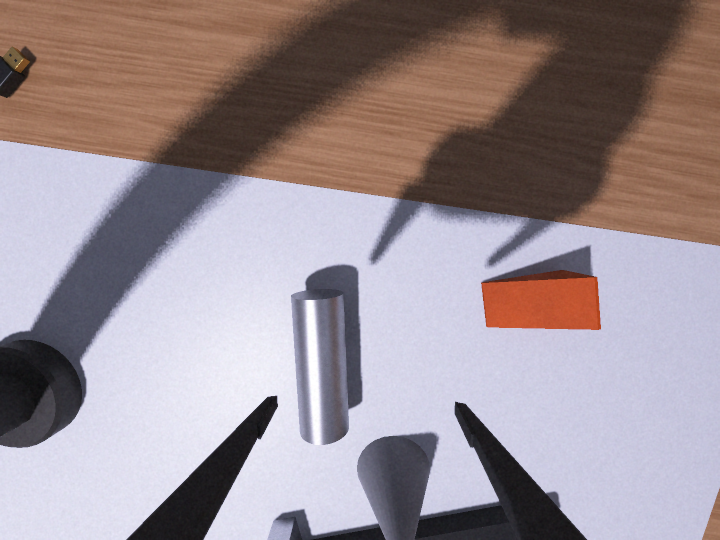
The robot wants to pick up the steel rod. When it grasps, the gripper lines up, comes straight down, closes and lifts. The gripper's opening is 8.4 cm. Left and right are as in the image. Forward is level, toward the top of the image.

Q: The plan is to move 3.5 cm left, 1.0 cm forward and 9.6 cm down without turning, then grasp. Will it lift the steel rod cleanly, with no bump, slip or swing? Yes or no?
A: No

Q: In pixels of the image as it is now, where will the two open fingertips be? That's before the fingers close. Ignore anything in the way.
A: (269, 320) and (375, 323)

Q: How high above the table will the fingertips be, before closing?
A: 1.4 cm
